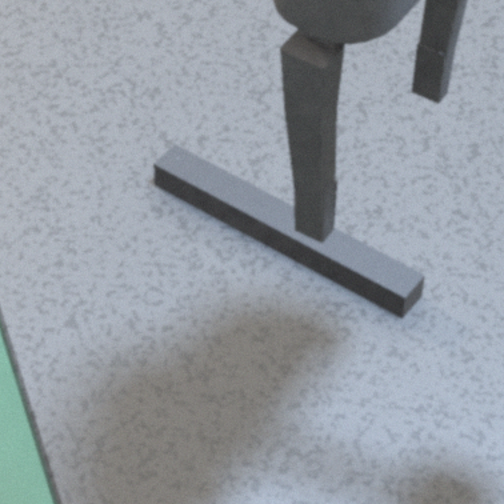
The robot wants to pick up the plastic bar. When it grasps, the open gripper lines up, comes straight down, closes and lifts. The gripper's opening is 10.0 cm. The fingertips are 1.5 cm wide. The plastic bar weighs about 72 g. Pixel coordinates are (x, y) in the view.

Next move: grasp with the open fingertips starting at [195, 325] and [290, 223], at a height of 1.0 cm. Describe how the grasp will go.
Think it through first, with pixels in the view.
Way in: a finger hits the plastic bar at [281, 208].
Answer: A finger hits the plastic bar on the way in.
